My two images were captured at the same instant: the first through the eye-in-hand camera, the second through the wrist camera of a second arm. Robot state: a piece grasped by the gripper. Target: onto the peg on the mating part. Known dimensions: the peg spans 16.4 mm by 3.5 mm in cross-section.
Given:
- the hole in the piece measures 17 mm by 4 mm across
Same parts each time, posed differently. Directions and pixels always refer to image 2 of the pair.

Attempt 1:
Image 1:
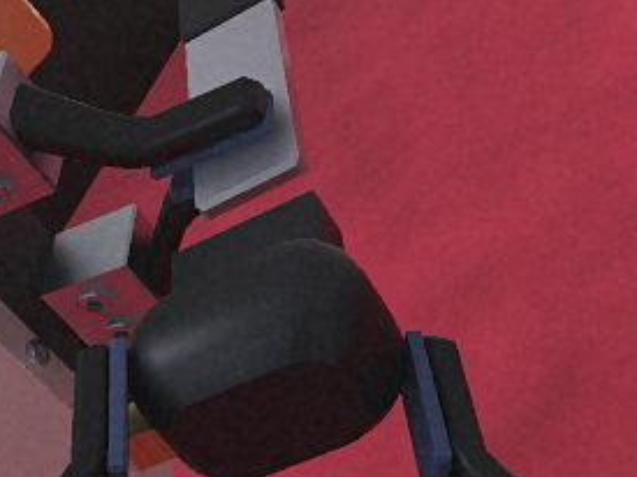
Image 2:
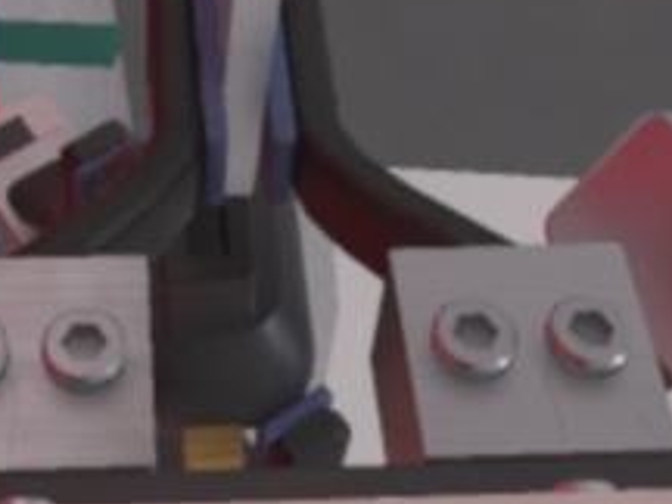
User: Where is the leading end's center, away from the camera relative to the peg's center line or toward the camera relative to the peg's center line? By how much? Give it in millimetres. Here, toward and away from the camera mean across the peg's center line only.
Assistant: 2 mm toward
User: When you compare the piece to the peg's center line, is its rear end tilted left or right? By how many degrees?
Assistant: 2.2 degrees right
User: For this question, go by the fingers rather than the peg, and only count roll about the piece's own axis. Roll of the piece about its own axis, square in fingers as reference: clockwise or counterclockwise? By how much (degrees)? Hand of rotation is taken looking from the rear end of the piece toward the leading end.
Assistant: 30.3 degrees counterclockwise
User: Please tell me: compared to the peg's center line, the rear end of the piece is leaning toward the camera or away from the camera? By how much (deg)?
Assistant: 0.0 degrees
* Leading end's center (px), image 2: [201, 175]

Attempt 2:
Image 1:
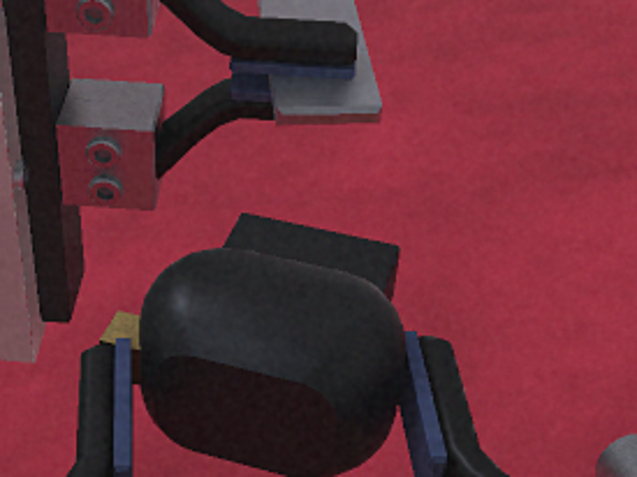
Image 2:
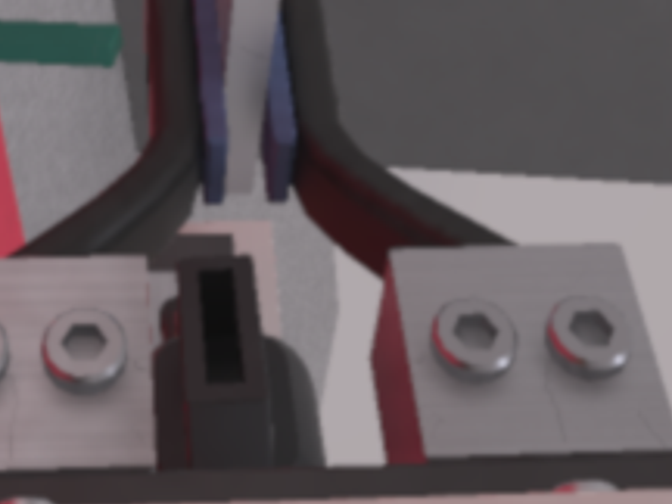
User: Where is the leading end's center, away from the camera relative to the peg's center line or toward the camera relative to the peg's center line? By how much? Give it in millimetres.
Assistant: 5 mm toward
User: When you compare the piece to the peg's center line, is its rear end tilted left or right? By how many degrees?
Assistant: 7.0 degrees right
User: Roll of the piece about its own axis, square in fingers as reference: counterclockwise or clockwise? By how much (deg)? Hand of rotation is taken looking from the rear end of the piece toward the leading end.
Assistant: 0.7 degrees clockwise
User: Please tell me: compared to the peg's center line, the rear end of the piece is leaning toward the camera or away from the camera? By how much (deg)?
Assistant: 20.9 degrees toward
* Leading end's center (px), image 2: [220, 324]
